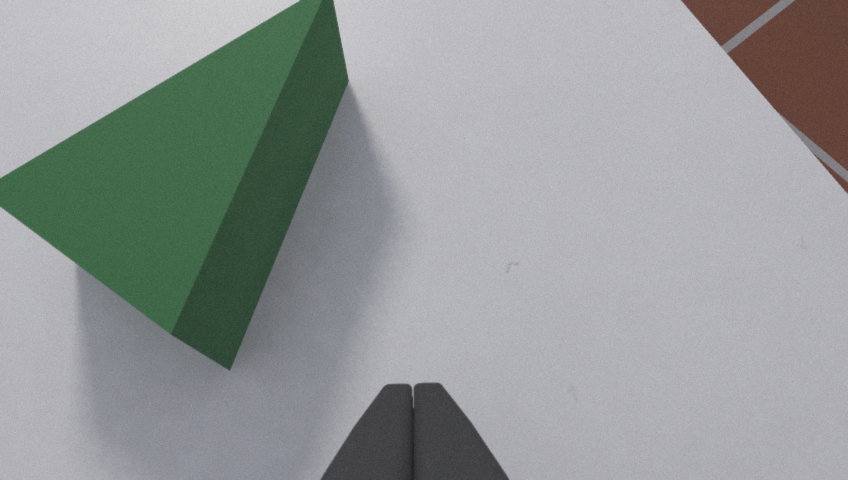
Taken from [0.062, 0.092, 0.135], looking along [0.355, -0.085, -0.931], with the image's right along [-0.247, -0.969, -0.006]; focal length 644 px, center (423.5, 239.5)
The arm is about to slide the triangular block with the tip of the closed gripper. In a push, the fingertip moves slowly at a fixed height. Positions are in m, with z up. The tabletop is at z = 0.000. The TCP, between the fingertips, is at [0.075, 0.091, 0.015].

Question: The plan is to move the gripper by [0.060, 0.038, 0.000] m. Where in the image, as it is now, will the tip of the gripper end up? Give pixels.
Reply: [169, 174]

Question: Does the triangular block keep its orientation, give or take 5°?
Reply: No
